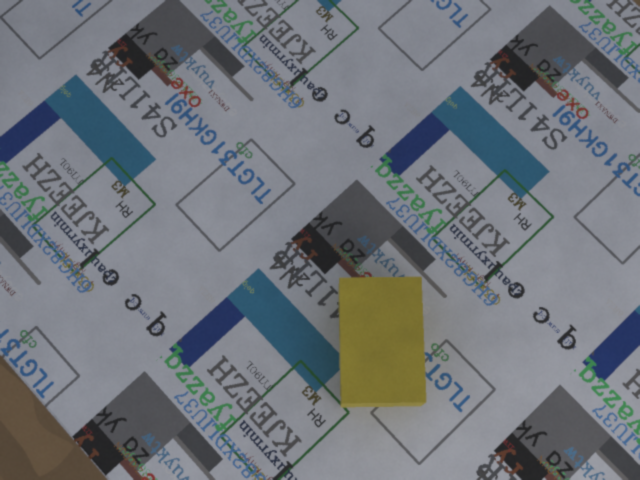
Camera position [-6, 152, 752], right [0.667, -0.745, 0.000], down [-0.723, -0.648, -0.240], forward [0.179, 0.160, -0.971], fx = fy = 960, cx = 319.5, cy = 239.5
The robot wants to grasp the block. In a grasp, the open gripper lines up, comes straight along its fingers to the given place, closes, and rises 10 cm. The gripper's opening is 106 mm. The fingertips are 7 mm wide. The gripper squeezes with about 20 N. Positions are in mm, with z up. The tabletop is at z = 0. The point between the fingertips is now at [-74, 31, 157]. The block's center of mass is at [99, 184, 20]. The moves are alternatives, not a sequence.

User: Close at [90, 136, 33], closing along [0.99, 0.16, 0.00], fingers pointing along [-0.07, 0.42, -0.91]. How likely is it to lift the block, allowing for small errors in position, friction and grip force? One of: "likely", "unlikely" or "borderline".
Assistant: unlikely

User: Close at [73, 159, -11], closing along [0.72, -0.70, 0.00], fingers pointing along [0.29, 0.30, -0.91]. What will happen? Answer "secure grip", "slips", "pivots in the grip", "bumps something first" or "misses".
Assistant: bumps something first

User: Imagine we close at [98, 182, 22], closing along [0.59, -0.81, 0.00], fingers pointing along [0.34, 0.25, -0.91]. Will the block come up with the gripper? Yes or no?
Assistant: Yes

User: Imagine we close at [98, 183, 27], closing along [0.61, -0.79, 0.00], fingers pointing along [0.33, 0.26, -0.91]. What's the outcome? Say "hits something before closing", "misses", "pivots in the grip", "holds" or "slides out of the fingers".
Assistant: holds

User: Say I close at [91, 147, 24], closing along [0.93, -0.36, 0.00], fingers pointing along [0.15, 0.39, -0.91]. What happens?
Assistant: It slips out as the fingers close.

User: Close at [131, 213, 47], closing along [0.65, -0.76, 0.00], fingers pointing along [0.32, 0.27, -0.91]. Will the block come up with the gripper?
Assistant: No.

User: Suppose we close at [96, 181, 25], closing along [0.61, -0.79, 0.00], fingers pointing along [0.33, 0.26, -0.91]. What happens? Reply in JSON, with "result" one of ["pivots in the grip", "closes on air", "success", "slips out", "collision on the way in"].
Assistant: {"result": "success"}

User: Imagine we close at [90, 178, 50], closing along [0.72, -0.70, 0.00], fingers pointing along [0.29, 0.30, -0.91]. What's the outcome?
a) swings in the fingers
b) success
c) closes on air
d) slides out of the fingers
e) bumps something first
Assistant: c

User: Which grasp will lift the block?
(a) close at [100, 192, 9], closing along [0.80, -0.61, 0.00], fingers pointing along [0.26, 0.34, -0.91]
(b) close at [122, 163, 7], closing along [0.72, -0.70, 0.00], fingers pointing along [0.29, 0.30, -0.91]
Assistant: (a)

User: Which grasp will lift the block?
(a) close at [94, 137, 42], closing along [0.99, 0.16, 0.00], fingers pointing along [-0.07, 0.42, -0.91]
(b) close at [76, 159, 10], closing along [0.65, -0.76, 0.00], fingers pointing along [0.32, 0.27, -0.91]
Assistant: (b)
